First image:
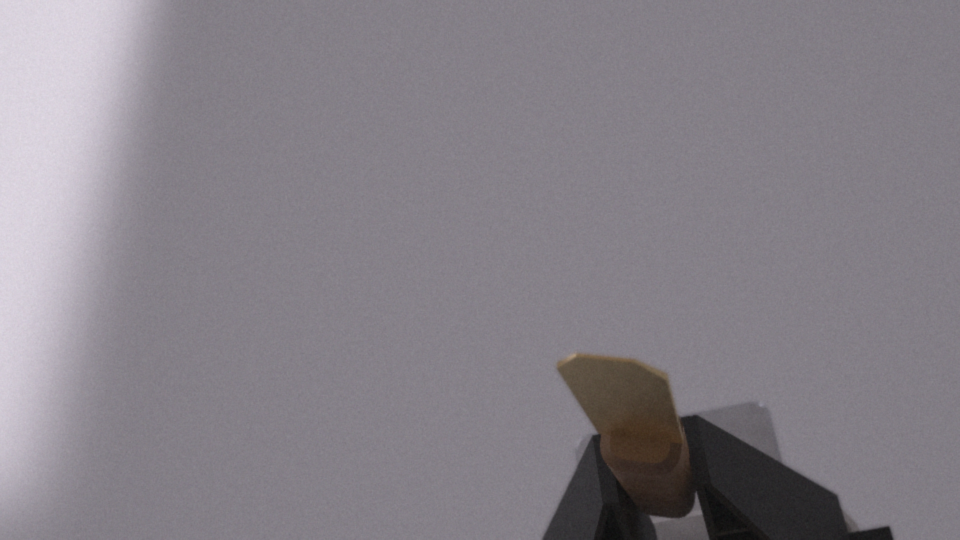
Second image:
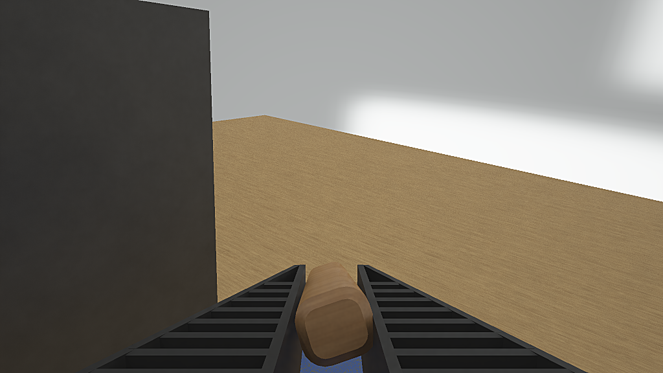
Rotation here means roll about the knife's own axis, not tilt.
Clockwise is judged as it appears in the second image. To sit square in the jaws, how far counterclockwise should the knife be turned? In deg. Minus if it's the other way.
-18
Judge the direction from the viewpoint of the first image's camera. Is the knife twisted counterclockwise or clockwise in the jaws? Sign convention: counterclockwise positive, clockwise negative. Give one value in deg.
-18
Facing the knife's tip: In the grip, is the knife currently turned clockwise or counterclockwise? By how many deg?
clockwise, 18 deg
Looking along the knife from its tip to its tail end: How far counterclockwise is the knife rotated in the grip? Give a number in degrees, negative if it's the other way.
-18
